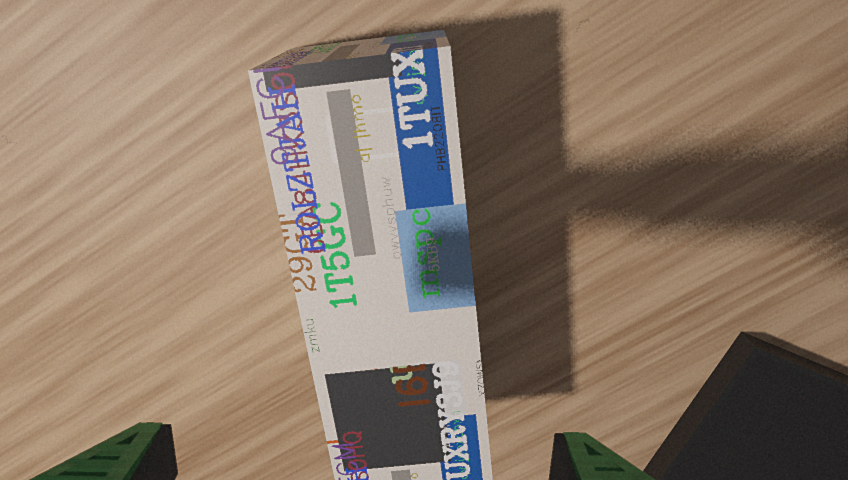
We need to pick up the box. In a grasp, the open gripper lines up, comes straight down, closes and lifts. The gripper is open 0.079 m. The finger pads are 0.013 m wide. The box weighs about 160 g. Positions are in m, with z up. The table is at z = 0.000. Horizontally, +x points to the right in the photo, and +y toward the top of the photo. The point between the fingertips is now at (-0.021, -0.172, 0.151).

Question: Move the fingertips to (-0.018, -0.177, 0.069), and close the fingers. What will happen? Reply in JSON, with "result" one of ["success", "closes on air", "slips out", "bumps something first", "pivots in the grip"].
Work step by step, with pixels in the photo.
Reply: Open fingertips: (277, 295) and (515, 301)
Their height above the table: 0.069 m
Way in: clear.
Between the pads: nothing. They close 0.002 m short of it.
Answer: {"result": "closes on air"}
